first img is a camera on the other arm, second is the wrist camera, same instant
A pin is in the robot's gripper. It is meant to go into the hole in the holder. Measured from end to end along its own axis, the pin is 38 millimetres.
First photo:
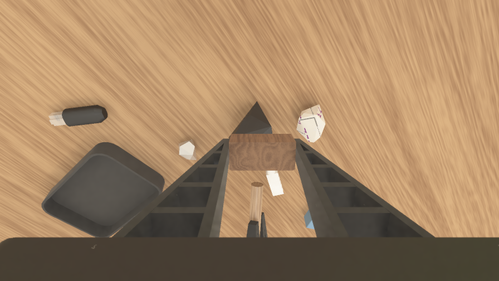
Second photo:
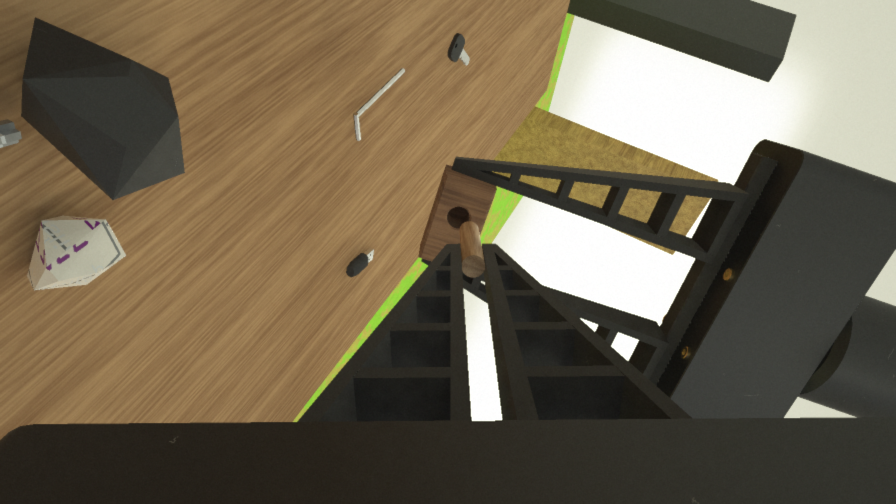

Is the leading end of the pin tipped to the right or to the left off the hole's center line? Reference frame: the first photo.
Right
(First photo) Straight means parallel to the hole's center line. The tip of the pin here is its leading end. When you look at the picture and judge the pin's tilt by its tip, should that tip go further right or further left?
The tip should go further left.
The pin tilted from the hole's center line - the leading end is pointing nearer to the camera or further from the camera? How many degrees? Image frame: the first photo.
Nearer, 1°
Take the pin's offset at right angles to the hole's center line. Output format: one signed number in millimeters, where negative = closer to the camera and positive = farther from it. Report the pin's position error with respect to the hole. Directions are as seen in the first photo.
-4.0
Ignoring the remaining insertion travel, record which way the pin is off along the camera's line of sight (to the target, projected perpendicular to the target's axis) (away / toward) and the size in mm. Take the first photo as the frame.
Toward, 4.0 mm
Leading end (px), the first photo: (257, 184)
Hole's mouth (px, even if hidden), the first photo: (256, 165)
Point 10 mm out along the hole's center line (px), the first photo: (256, 181)
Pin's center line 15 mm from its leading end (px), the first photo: (255, 208)
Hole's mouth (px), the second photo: (458, 218)
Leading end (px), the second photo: (469, 230)
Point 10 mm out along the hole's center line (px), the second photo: (458, 226)
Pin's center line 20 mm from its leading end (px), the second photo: (471, 247)
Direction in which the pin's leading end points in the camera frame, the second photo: [0.00, -0.31, 0.95]
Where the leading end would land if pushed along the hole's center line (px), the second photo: (468, 221)
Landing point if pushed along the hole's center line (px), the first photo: (257, 167)
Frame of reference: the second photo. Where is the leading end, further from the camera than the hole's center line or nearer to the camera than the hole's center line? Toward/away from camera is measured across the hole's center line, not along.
Further
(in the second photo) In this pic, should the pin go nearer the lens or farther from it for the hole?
Nearer
